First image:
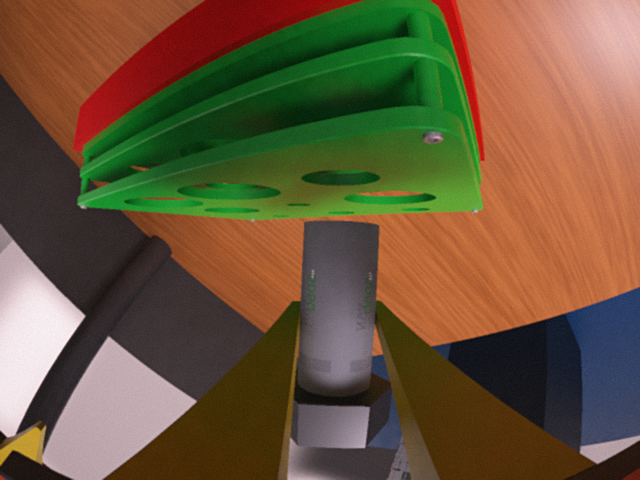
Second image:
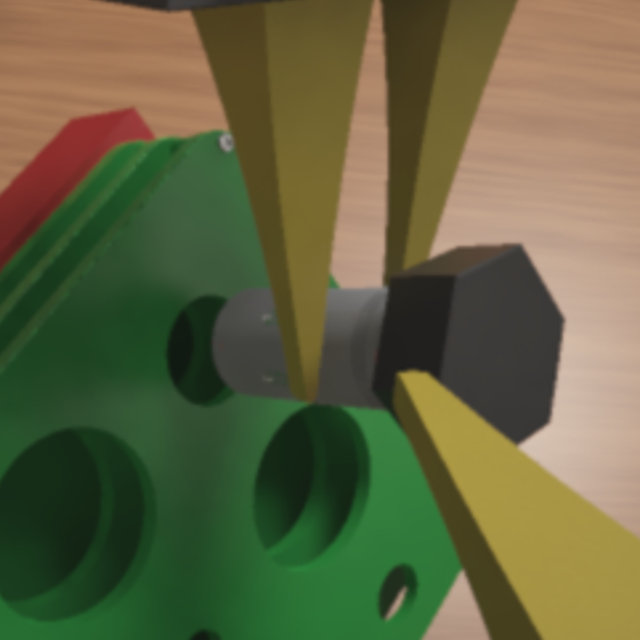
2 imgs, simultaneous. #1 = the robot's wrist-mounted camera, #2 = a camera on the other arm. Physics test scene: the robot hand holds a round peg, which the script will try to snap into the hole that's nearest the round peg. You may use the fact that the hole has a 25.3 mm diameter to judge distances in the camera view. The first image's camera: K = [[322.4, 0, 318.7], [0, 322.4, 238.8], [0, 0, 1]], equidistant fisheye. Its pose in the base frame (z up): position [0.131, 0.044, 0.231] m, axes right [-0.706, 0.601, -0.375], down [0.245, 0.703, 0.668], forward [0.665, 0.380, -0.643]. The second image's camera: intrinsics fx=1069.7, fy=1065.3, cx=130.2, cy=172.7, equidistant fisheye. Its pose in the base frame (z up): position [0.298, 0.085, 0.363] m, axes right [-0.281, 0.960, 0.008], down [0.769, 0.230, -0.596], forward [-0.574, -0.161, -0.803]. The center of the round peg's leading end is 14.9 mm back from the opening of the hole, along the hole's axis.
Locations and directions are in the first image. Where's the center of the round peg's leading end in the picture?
[341, 224]

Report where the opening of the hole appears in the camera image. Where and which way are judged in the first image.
[340, 178]

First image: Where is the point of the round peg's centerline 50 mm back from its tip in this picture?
[333, 381]

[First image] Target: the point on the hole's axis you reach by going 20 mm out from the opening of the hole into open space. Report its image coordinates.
[341, 241]

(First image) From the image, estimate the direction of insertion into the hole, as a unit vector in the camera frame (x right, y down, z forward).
[0.00, -1.00, 0.01]

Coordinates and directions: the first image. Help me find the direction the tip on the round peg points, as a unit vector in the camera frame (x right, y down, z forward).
[0.05, -1.00, 0.05]

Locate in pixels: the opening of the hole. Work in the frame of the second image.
[210, 351]

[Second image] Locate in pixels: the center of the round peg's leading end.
[254, 342]

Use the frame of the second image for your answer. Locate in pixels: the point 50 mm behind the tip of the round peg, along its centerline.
[439, 351]

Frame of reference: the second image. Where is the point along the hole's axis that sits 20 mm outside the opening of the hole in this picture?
[274, 356]

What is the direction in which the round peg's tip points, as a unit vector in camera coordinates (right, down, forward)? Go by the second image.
[-0.57, 0.08, 0.82]

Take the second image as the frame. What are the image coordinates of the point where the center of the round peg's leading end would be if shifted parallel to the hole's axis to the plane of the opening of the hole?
[208, 338]

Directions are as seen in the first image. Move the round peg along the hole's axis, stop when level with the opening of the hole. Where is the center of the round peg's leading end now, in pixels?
[341, 176]

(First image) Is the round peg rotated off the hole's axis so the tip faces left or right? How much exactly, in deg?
Right, 2 degrees

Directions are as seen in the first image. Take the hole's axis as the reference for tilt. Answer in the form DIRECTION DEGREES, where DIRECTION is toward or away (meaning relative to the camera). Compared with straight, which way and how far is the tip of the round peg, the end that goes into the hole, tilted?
away 2

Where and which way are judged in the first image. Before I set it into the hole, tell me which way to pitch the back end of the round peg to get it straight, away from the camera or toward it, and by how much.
Away from the camera by 2°

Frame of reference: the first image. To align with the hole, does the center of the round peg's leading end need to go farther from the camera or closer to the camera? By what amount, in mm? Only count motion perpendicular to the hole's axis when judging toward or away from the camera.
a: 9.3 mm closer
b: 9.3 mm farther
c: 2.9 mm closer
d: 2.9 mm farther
d

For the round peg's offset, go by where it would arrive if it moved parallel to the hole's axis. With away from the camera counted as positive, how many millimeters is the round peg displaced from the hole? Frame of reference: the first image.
-2.9 mm
